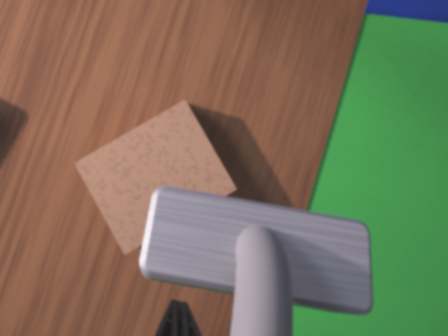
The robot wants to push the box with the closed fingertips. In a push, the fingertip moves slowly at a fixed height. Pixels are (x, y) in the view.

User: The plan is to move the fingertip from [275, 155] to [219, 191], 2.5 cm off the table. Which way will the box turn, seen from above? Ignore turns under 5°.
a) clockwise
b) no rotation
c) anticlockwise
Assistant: a
